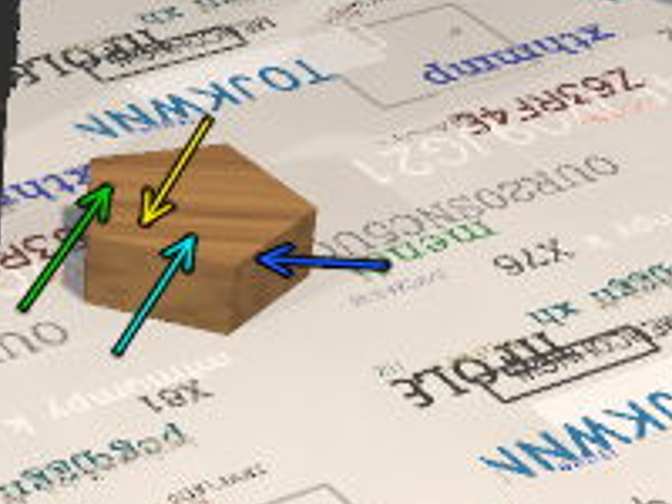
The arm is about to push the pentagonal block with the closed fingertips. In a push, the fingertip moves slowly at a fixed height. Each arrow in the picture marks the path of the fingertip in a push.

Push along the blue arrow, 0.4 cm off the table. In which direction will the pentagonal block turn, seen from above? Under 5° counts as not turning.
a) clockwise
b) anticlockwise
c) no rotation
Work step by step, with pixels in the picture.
The push goes from (385, 265) to (261, 259).
In the picture, it goes mostly left.
The center of mass is at (188, 235). Projected to the push's height, it's at (186, 254).
The push's line passes through the center of mass.
Pushing left, through the center of mass, slides it with almost no turn.
Answer: c
